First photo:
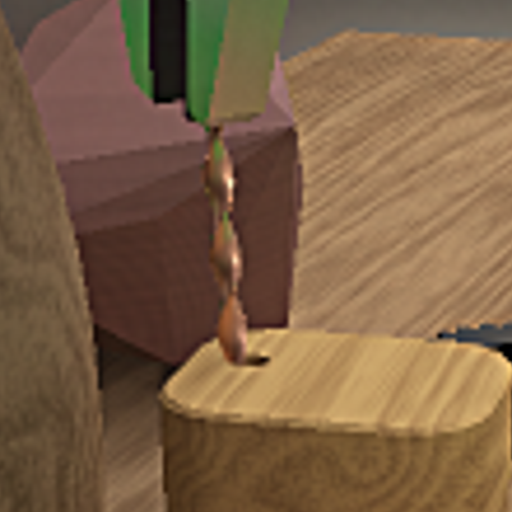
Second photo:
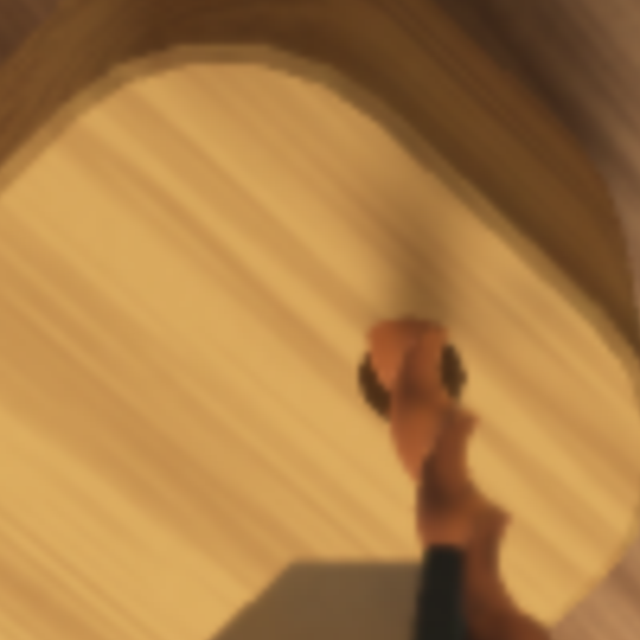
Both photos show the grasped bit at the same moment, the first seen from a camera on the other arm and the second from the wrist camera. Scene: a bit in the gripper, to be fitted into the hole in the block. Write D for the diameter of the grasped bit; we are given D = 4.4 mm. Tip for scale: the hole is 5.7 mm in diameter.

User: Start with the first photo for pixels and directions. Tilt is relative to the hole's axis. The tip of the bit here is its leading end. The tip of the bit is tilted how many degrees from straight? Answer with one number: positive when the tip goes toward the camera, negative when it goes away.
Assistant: +5°
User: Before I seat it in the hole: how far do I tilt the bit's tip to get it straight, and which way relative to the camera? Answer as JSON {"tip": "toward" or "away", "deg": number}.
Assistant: {"tip": "away", "deg": 5}
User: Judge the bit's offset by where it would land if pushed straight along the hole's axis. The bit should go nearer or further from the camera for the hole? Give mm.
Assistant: Further, 1.4 mm.
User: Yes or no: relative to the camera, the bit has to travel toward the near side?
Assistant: No
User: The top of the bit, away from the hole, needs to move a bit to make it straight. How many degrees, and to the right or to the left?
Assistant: 3° to the right
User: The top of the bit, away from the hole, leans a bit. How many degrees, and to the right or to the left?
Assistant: 3° to the left
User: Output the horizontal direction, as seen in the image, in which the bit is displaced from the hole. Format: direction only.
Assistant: left
